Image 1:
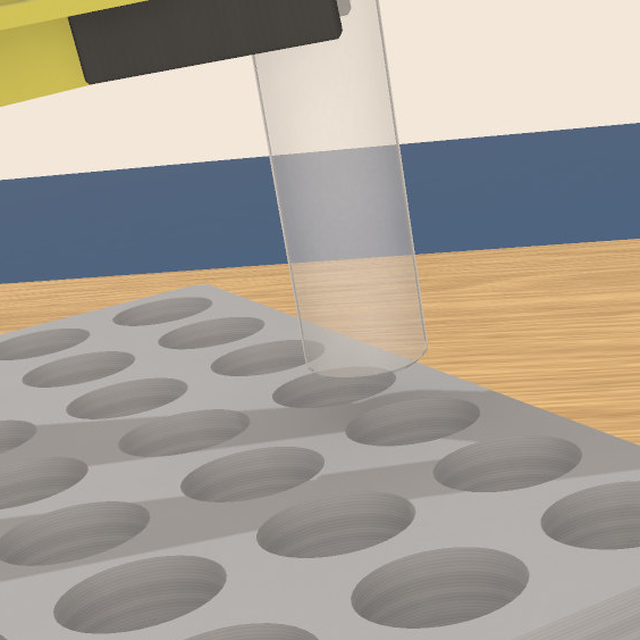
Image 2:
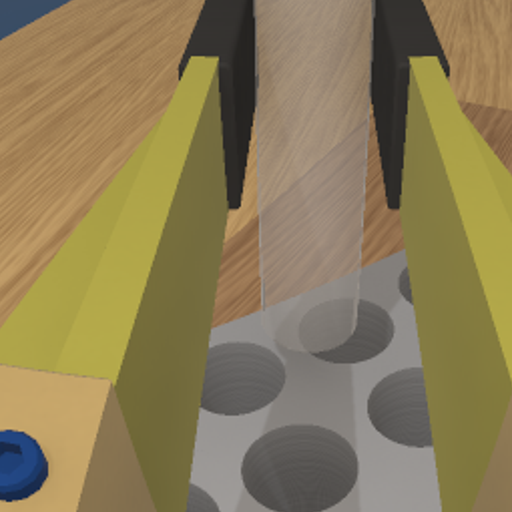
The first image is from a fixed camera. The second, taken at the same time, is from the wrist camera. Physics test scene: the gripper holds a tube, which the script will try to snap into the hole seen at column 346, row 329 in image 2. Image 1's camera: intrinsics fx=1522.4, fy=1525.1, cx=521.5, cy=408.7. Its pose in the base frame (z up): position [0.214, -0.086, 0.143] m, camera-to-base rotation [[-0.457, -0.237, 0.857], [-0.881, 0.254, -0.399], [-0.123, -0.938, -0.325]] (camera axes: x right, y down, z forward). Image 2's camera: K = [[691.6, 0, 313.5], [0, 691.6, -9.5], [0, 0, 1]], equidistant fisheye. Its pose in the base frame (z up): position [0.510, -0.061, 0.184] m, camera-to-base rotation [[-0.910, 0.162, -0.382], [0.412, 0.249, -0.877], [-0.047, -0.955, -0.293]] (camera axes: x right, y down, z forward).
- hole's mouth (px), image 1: (412, 421)
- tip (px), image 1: (367, 359)
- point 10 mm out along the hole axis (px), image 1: (404, 368)
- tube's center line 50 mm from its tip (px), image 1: (324, 84)
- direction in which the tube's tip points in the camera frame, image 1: [0.11, 0.92, 0.38]
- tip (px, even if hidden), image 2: (309, 322)
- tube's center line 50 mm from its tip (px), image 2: (312, 142)
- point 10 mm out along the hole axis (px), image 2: (345, 301)
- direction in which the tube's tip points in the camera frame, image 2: [-0.01, 0.96, 0.28]
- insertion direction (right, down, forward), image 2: [0.05, 0.95, 0.29]
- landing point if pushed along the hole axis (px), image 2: (311, 349)
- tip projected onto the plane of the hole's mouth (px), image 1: (376, 410)
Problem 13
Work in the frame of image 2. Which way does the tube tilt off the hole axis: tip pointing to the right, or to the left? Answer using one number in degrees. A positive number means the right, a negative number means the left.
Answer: -4
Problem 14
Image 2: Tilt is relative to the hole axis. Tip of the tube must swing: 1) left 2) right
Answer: 2
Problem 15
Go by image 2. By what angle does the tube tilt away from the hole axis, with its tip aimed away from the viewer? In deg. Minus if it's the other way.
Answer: -1
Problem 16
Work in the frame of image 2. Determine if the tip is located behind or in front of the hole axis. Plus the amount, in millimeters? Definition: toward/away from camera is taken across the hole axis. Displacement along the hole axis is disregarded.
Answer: in front, 7 mm
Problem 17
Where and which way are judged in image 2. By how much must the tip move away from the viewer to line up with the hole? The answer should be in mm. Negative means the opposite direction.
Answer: 7
